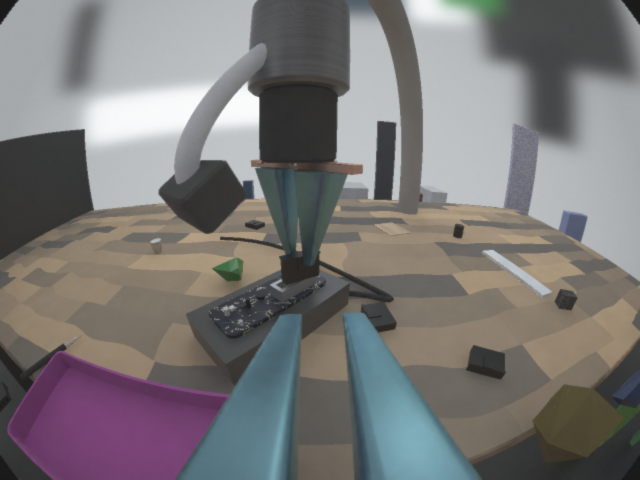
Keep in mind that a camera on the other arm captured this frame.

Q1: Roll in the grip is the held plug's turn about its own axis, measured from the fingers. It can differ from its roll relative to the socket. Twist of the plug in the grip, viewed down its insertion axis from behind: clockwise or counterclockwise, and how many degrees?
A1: Clockwise 20°

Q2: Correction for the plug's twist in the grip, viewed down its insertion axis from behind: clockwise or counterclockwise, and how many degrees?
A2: Counterclockwise 20°

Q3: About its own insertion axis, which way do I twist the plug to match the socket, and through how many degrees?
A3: Counterclockwise, through 17 degrees.

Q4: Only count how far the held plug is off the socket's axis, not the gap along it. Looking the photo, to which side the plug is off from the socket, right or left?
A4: Right

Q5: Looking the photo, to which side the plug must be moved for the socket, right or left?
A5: Left

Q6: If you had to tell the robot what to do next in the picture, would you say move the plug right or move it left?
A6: I'd say move it left.
